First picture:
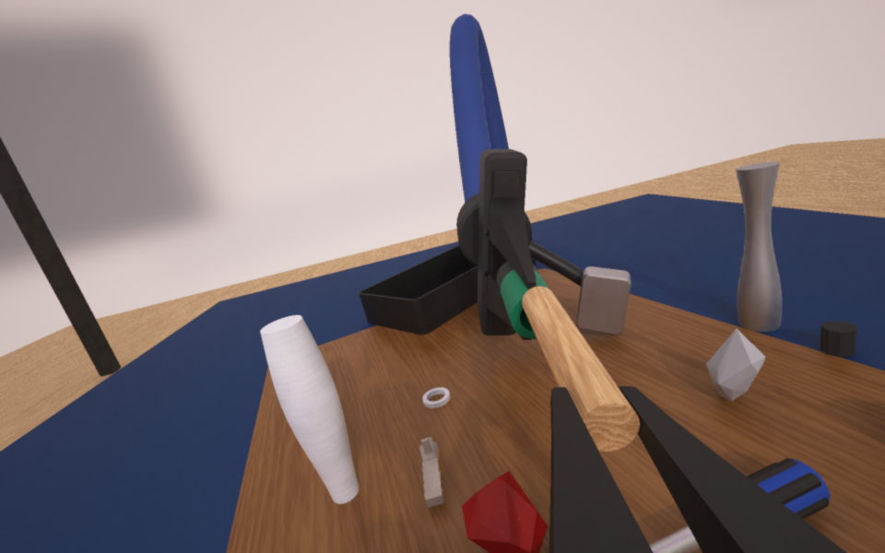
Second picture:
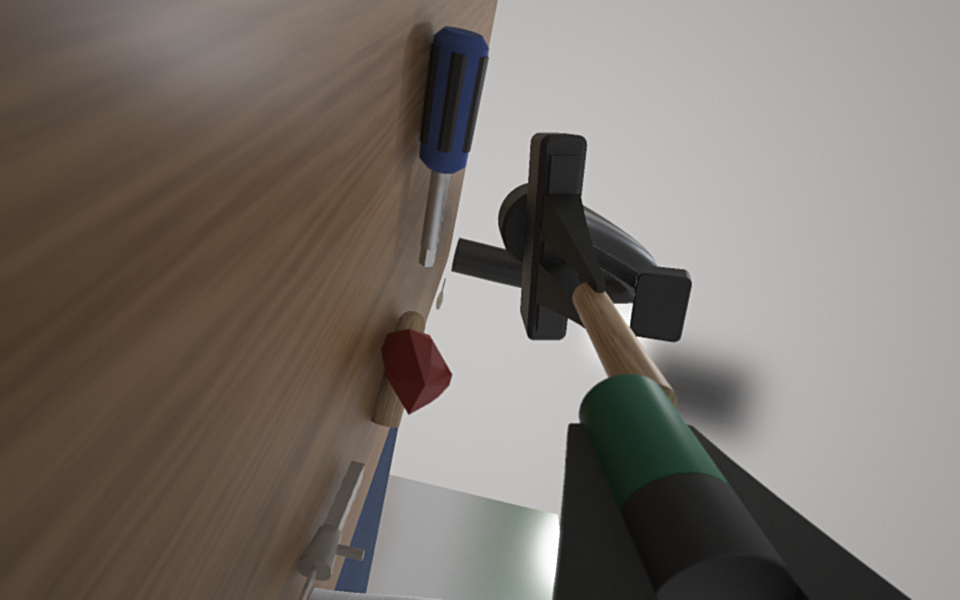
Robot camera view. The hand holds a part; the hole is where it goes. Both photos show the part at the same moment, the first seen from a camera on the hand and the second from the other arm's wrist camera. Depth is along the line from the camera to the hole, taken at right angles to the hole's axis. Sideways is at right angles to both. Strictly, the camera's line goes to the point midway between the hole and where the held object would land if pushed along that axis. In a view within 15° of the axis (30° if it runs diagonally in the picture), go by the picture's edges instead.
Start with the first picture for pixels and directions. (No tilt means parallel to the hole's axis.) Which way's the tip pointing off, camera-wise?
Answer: Away from the camera.

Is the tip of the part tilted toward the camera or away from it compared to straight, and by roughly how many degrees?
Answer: Away from the camera, 2.4°

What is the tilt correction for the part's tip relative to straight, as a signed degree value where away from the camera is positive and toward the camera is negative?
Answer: -2.4°

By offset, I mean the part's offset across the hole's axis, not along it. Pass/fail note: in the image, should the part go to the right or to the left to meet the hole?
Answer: To the left

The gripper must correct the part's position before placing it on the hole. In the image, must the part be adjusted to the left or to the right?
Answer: To the left

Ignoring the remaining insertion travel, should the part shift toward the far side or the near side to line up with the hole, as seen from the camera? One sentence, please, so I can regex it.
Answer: It should shift toward the far side.

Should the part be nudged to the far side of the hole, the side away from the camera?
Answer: Yes

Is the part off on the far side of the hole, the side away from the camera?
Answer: No
